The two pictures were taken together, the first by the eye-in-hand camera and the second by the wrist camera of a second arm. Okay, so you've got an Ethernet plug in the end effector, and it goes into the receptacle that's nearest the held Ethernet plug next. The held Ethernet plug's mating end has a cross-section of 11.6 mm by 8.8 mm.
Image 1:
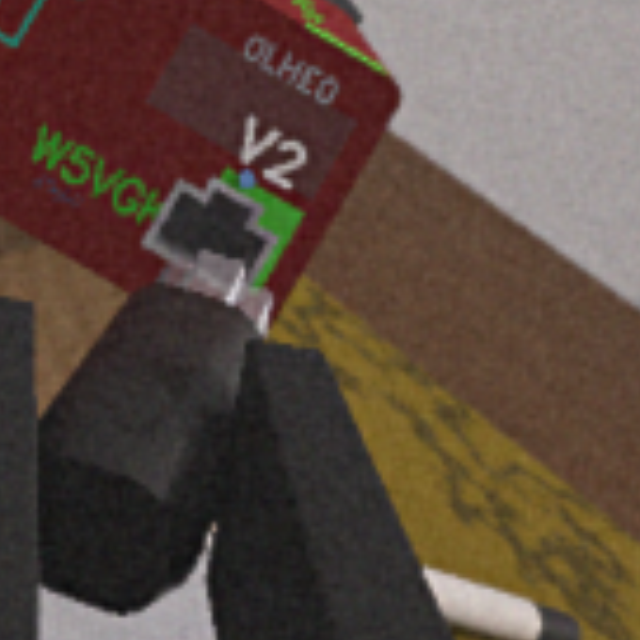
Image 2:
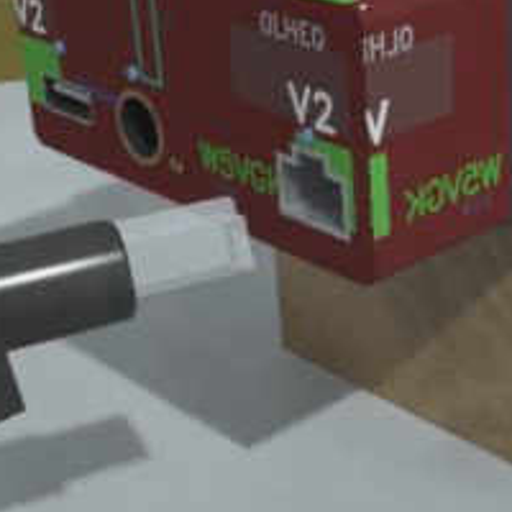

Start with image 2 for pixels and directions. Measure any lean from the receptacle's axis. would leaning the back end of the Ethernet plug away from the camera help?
no
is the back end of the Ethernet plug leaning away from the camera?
yes
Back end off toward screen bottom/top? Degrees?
Toward screen top, 8°
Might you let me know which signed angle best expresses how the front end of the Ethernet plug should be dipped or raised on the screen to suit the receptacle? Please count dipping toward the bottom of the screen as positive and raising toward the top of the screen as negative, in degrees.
-8°
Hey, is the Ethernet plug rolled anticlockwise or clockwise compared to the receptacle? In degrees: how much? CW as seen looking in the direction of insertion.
21° anticlockwise
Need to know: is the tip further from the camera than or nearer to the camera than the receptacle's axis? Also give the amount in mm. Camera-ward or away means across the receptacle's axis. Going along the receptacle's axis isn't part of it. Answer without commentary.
1 mm further
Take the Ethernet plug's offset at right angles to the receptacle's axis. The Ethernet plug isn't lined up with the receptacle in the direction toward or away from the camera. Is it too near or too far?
Too far
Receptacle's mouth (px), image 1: (210, 240)
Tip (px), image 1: (215, 306)
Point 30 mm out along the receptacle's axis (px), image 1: (248, 378)
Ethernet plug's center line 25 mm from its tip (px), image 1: (169, 390)
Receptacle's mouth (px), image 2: (312, 196)
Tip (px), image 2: (237, 239)
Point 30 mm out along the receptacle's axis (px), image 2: (117, 274)
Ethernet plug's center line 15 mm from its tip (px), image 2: (119, 268)
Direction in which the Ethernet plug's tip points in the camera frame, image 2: [0.88, -0.21, 0.43]
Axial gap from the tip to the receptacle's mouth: 13 mm
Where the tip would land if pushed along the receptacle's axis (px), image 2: (313, 209)
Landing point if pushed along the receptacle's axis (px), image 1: (202, 254)
